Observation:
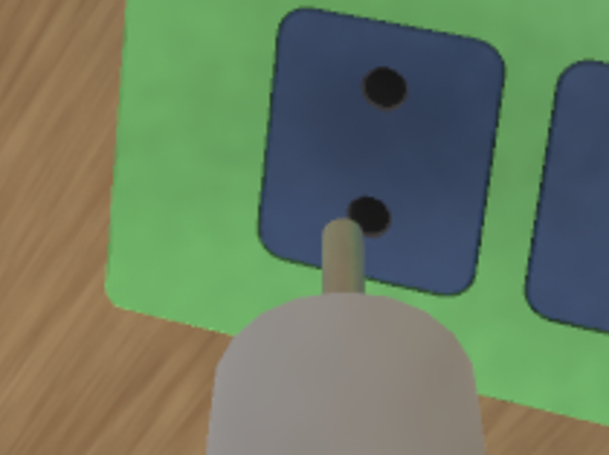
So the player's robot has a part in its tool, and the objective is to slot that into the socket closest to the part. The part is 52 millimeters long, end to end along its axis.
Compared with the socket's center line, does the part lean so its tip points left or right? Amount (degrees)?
Left, 12.6 deg

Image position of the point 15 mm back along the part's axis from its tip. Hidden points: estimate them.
(345, 419)

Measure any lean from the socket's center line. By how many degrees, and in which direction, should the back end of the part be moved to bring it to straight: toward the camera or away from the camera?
3.6°, toward the camera

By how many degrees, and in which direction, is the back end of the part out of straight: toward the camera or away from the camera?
3.6°, away from the camera

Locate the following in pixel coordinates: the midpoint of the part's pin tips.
(343, 303)

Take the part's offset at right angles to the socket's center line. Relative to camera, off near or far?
Far

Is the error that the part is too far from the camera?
Yes

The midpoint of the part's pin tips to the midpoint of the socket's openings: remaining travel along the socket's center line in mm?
28 mm

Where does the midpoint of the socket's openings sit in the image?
(376, 154)

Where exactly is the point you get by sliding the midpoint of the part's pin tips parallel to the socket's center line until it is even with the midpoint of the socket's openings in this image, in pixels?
(382, 169)

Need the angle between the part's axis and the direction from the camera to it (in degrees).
43.0 deg

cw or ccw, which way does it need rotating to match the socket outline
cw

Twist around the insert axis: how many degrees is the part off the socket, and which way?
6.5°, counterclockwise

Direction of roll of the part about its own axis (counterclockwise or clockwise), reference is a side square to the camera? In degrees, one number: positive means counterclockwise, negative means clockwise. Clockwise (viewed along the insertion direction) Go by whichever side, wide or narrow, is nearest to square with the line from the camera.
0.1

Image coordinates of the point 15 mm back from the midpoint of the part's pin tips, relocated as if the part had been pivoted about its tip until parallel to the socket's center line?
(315, 402)
